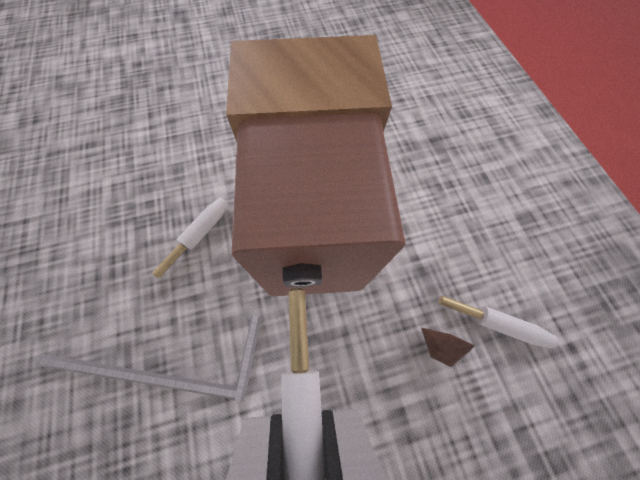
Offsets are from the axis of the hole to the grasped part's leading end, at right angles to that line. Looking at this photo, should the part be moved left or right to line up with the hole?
It should be moved right.
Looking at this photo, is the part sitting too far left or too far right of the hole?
It's sitting too far left.
